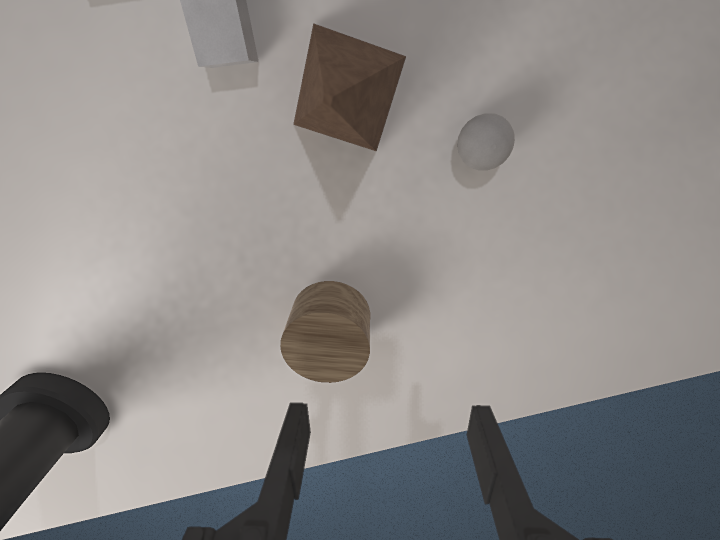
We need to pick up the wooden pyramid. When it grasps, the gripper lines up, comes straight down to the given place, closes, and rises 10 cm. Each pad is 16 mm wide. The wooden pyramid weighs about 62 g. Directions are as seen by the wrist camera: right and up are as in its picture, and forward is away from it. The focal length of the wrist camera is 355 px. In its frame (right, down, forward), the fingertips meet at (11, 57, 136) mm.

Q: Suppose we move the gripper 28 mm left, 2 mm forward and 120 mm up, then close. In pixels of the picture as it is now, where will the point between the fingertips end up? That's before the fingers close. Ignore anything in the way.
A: (316, 109)

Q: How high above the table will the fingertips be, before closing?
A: 82 mm

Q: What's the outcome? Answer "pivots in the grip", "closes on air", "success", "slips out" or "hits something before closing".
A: success

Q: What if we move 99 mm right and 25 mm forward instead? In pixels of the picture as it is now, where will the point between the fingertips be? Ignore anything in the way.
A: (601, 395)

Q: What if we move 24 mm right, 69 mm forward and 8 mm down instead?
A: (420, 383)

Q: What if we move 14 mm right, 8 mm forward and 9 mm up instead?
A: (421, 389)

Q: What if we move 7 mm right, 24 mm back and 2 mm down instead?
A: (416, 459)

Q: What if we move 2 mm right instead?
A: (393, 419)

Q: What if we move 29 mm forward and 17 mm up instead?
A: (383, 357)

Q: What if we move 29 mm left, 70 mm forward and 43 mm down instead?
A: (329, 442)
